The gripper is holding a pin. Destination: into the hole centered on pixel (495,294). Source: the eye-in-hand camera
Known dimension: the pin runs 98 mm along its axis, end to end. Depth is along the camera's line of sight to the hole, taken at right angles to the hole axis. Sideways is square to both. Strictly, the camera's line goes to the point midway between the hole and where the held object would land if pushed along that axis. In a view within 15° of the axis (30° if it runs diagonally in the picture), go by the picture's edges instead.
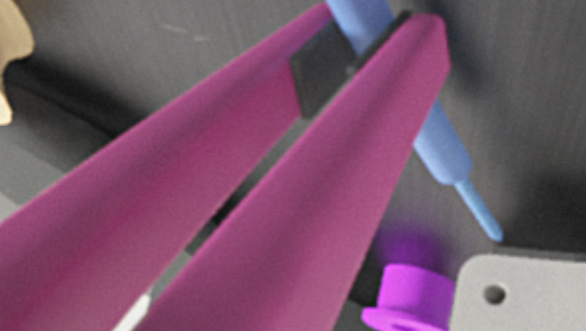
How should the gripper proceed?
Shift the pin 8.7 mm left and 9.4 mm towards the camera. Then slide it straight in.
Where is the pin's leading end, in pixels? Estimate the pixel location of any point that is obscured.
(500, 239)
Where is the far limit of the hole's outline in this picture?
(489, 285)
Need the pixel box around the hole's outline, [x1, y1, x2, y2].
[484, 283, 506, 304]
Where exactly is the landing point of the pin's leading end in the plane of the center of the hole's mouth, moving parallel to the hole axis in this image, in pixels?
(502, 243)
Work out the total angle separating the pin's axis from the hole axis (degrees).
0
